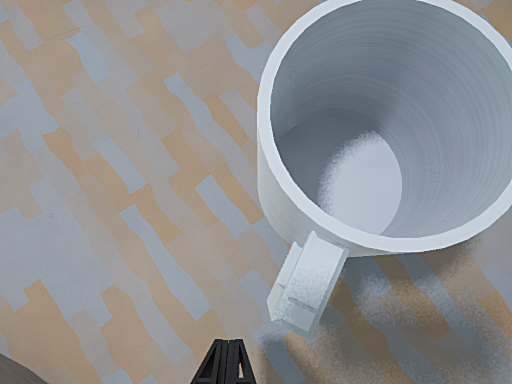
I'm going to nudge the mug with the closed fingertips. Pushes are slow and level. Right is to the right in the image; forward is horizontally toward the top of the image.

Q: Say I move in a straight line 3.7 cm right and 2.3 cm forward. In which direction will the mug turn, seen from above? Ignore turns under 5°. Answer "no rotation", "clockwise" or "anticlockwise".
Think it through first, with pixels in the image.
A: The push goes from [229, 346] to [334, 276].
In the image, it goes mostly right.
The center of mass is at [344, 175]. Projected to the push's height, it's at [352, 167].
The push's line passes below the center of mass.
Pushing right, below the center of mass, turns it counterclockwise.
Answer: anticlockwise

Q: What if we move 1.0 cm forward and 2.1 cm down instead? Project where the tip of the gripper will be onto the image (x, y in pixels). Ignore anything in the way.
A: [233, 309]

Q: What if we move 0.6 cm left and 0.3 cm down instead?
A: [212, 344]
